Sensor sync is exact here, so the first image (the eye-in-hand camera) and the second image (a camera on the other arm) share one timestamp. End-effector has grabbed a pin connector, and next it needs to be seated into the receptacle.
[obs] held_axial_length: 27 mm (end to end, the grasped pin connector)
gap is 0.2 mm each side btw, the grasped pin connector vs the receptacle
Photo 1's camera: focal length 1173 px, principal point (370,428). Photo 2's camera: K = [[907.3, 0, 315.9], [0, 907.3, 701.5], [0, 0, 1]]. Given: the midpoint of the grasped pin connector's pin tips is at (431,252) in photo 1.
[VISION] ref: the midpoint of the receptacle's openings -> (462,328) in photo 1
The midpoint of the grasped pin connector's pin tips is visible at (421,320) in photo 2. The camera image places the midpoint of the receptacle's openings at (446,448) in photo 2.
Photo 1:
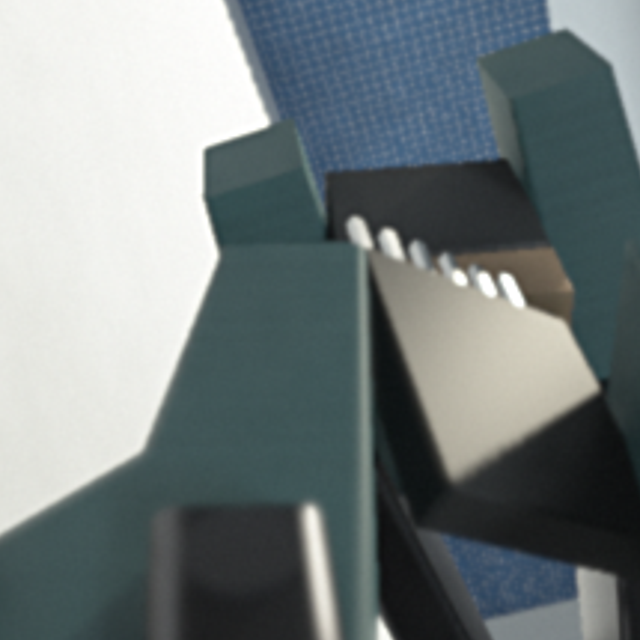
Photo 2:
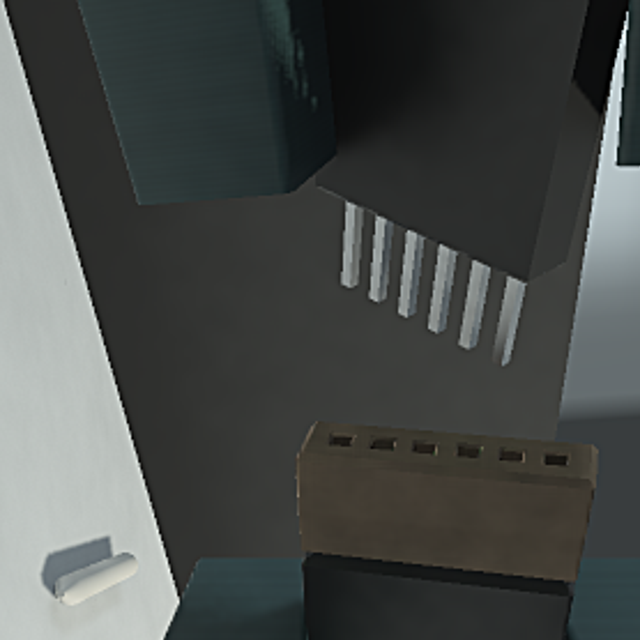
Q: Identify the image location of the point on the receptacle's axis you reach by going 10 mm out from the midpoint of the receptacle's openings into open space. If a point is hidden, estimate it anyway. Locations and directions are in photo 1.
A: (487,408)

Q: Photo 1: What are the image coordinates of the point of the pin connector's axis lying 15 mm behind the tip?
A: (493,395)

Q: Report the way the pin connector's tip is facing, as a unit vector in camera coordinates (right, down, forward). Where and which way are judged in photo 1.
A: [-0.21, -0.68, 0.70]

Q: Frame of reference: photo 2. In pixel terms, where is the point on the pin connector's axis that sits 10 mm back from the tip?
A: (444,147)

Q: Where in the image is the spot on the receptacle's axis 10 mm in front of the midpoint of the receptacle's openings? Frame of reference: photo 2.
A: (458,271)

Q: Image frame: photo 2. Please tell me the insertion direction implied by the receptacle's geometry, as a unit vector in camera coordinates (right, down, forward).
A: [0.04, 0.71, 0.70]

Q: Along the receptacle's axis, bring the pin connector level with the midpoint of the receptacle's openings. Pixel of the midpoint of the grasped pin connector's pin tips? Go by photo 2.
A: (419,375)

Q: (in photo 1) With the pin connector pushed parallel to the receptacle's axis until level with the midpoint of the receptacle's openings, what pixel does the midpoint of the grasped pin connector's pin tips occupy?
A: (423,226)

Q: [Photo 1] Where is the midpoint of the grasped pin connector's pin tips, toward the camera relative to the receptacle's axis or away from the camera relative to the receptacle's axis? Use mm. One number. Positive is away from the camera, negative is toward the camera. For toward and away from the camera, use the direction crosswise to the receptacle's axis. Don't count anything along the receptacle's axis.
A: -10

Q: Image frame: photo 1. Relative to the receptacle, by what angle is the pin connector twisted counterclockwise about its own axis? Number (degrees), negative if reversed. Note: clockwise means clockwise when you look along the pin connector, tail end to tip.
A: -31.5

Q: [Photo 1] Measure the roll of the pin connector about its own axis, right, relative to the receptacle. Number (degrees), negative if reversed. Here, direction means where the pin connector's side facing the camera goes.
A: 31.5

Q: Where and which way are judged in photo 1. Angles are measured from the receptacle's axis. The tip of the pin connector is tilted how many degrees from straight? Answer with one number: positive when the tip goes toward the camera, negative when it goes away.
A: +6.2°

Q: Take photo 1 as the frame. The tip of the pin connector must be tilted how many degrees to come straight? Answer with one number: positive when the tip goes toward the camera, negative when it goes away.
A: -6.2°

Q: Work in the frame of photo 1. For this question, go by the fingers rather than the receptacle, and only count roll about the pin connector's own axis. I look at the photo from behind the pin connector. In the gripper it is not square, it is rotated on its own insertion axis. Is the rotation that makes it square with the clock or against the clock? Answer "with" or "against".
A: against

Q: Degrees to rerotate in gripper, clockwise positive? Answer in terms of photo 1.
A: -31.9°

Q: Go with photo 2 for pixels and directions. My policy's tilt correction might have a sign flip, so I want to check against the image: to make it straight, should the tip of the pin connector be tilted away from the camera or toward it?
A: The tip should be tilted toward the camera.
